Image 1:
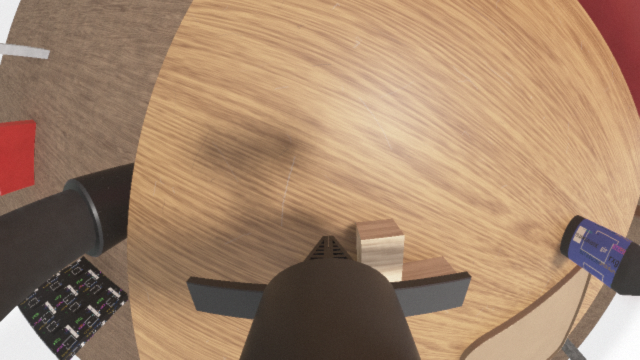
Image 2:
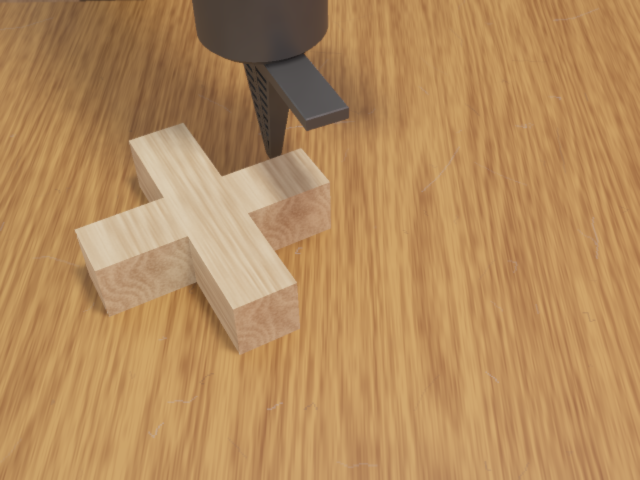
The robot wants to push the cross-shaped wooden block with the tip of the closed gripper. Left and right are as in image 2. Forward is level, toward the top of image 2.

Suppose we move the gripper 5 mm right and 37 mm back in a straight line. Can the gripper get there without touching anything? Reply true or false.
false
